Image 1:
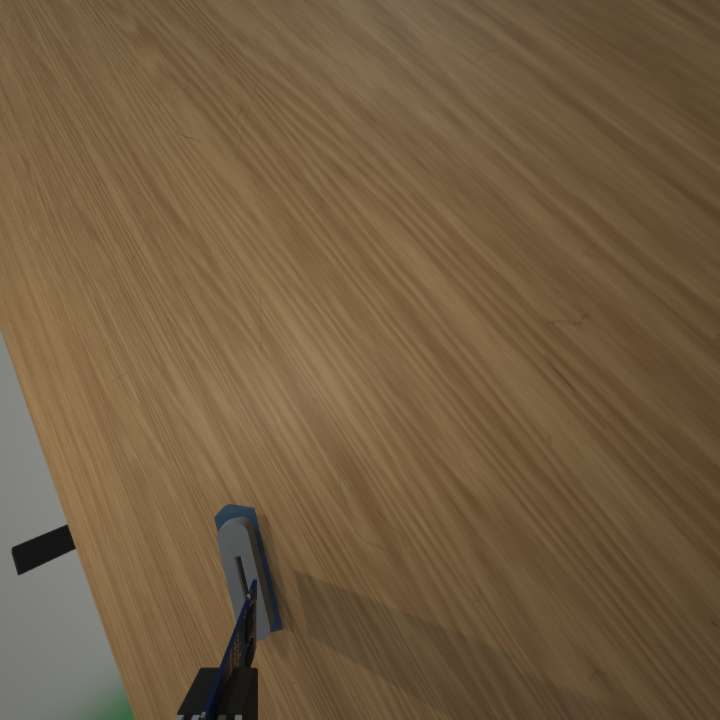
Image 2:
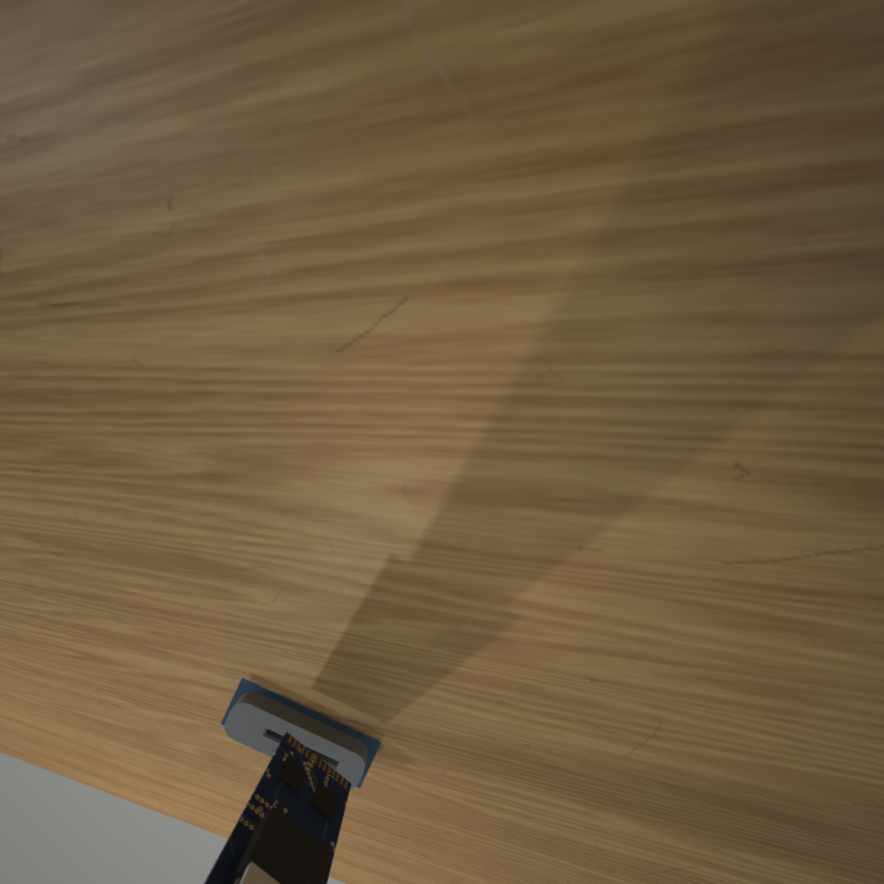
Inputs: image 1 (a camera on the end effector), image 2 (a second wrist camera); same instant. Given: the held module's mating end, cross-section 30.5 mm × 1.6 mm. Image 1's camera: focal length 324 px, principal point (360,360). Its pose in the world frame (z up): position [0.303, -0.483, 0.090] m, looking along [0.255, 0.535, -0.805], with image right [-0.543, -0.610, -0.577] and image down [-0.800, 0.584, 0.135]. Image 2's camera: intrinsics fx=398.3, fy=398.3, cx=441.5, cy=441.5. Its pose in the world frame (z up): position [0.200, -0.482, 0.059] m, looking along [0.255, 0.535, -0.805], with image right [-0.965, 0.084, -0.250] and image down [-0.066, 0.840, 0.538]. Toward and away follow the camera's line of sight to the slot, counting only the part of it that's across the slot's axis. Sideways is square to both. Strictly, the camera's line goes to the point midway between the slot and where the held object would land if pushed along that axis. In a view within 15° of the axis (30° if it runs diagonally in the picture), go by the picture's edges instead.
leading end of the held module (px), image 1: (255,613)
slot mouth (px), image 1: (245,589)
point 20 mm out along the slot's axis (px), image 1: (228,622)
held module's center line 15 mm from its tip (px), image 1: (245,641)
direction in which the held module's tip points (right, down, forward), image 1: [-0.07, 0.01, 1.00]
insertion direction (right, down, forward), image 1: [0.00, 0.00, 1.00]
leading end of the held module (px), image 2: (317,759)
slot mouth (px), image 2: (301,748)
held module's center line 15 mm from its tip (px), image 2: (305,791)
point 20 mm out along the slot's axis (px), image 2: (280,794)
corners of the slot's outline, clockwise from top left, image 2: (266,729), (338,763), (336,767), (264,734)
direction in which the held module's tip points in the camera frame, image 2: [-0.03, 0.07, 1.00]
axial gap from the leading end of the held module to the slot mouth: 7.6 mm
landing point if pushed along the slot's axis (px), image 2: (323,743)
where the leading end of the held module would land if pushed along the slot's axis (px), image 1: (260,600)
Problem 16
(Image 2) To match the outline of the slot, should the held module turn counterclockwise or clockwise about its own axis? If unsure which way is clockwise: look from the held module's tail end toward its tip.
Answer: counterclockwise
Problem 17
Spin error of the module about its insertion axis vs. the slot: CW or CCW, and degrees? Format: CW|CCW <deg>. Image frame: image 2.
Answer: CW 13
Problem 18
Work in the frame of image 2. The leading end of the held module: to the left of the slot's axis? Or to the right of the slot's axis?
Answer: right
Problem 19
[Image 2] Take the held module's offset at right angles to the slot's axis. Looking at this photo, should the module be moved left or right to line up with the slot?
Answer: It should be moved left.
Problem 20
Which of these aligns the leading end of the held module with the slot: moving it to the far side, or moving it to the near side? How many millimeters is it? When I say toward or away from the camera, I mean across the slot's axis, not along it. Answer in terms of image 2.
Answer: 5.3 mm to the far side
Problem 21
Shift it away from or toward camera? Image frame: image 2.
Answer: Away
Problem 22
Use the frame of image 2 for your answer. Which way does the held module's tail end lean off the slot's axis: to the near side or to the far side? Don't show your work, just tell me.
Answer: near side
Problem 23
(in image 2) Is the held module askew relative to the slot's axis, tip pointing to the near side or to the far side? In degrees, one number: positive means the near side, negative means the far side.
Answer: -4
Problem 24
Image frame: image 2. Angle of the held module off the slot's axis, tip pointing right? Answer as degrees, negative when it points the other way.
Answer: 0
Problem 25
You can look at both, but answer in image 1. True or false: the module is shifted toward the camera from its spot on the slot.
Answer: False
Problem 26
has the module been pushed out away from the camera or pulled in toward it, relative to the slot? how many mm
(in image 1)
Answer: pushed out away from the camera, 2.1 mm
